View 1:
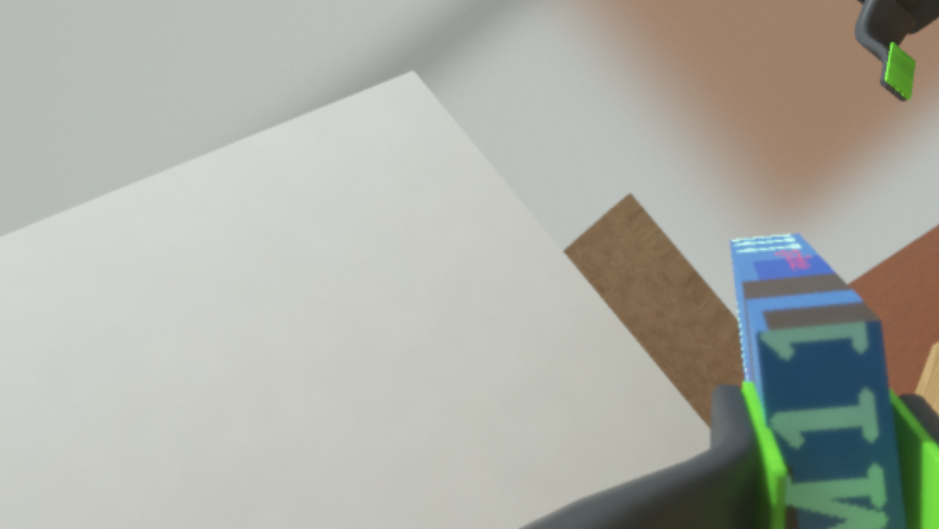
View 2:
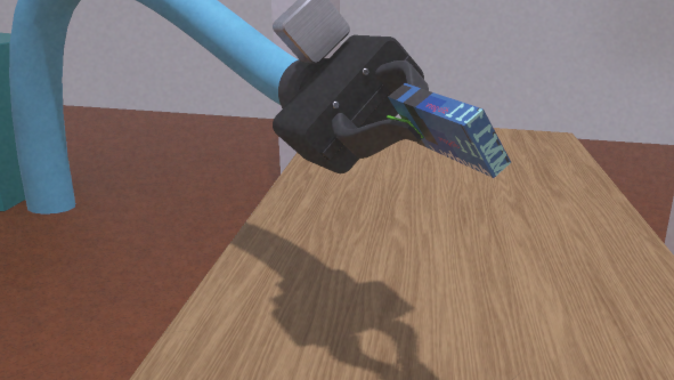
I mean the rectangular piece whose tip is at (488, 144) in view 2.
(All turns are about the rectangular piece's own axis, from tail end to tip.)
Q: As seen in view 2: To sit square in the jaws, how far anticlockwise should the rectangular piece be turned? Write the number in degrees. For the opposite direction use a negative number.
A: 9
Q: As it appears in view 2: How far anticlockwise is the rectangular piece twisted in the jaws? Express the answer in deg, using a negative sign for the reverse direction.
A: -9
